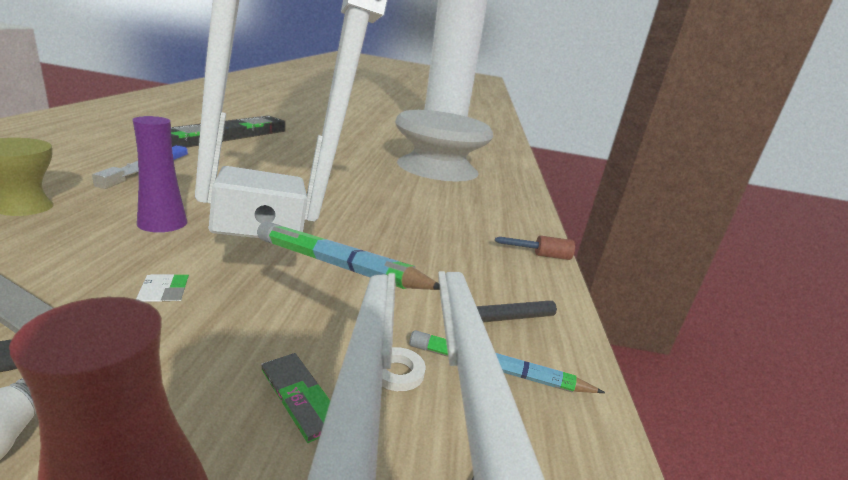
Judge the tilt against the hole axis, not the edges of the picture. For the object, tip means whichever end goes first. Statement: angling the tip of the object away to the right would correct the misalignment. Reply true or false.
true
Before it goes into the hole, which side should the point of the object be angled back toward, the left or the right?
It should be angled back toward the right.
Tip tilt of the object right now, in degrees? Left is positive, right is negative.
+32.3°
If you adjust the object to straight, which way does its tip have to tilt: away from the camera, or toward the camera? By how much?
Toward the camera, 8.9 degrees
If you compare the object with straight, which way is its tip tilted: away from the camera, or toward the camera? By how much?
Away from the camera, 8.9 degrees
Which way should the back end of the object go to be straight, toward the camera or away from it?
Away from the camera, by 8.9°.
